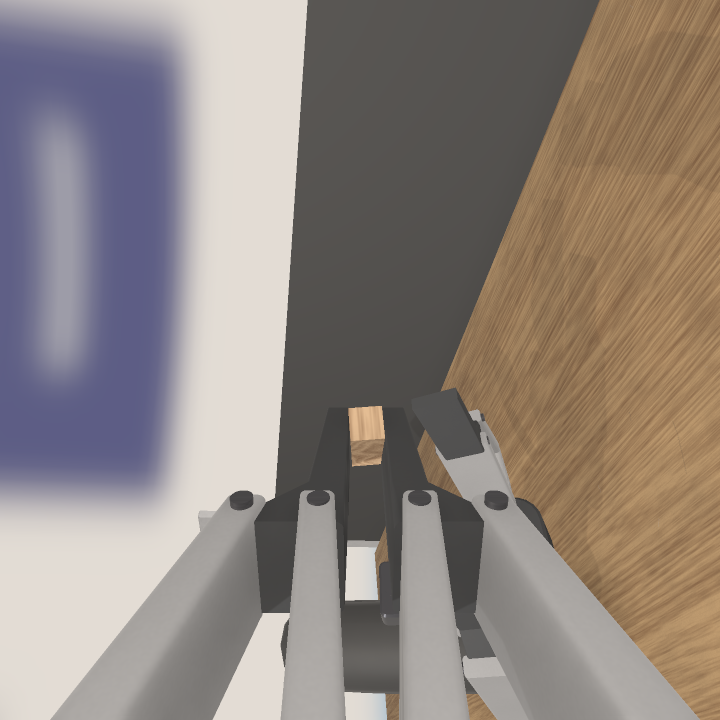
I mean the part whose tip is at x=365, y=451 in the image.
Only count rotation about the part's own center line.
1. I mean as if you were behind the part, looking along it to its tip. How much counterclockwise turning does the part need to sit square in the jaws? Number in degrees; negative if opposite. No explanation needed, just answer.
-4

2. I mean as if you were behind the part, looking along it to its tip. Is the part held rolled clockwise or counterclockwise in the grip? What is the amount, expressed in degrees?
Counterclockwise, 4°

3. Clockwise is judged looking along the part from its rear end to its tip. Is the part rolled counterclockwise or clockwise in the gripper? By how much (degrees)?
Counterclockwise, 4°

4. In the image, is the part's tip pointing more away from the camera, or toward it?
Away

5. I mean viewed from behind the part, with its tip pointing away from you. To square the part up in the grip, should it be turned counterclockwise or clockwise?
Clockwise
